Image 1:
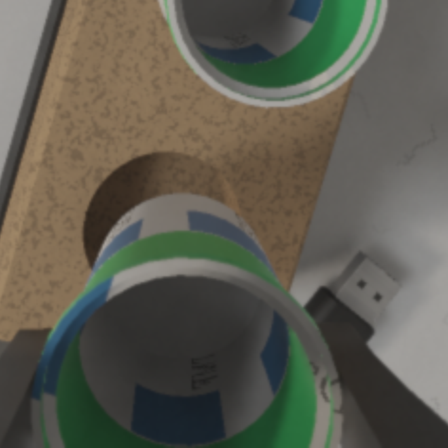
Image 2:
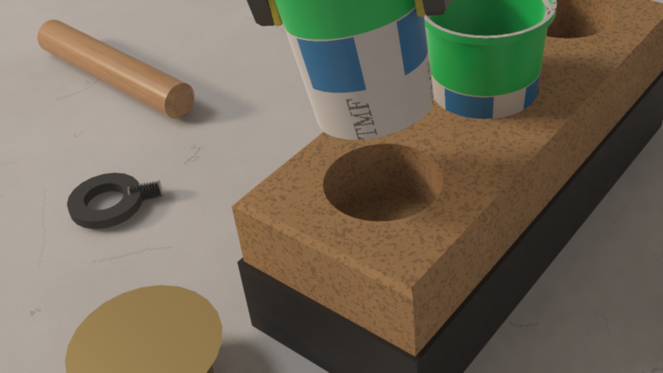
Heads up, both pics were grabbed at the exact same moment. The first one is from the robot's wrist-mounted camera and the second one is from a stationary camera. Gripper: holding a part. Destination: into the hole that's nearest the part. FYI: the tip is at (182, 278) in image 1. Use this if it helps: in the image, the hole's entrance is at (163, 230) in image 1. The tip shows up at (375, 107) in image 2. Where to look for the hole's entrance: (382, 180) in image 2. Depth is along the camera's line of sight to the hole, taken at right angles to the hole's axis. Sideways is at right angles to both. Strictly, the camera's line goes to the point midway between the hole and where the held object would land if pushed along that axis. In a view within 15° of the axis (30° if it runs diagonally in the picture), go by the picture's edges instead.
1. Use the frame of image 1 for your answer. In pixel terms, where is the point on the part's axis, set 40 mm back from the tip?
(185, 401)
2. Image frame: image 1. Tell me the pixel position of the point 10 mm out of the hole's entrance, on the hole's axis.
(173, 251)
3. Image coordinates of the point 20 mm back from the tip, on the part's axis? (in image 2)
(356, 26)
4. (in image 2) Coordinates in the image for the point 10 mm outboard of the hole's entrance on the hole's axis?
(380, 147)
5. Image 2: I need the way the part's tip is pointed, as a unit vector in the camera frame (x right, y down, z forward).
[0.23, 0.81, 0.53]
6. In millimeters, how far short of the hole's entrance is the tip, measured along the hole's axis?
21.4 mm
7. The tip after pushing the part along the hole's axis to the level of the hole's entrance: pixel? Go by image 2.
(380, 179)
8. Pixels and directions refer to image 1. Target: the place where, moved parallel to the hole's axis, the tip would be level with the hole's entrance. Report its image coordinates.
(159, 230)
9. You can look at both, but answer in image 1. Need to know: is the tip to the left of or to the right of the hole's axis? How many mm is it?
left, 0.6 mm
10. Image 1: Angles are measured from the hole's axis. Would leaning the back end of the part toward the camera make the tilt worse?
Yes
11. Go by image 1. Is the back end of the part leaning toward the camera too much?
Yes
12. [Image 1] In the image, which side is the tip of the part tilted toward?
Right
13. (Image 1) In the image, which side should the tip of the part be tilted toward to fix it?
Left
